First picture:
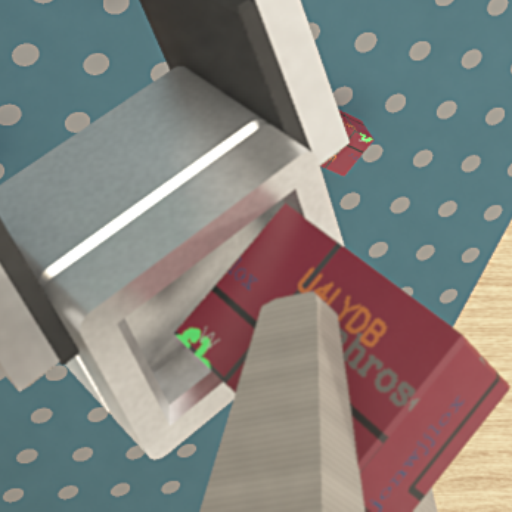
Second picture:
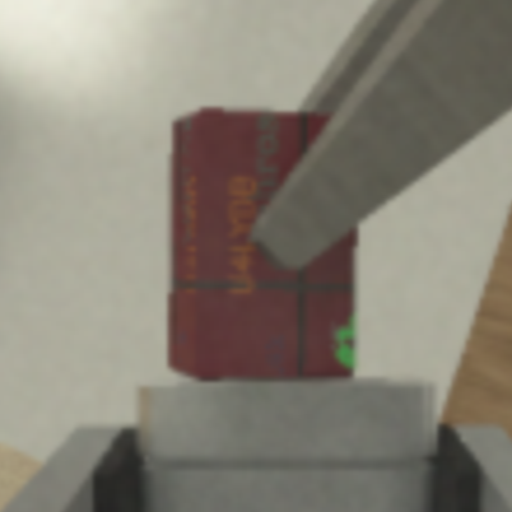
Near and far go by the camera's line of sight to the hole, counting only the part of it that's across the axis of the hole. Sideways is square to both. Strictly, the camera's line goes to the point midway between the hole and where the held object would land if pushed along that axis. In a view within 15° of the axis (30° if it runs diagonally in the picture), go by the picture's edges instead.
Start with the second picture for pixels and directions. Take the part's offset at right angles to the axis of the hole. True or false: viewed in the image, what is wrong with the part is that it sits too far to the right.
False
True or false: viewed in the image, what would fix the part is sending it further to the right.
True
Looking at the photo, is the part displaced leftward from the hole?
Yes
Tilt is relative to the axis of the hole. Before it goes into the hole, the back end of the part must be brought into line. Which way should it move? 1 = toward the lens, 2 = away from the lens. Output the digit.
2
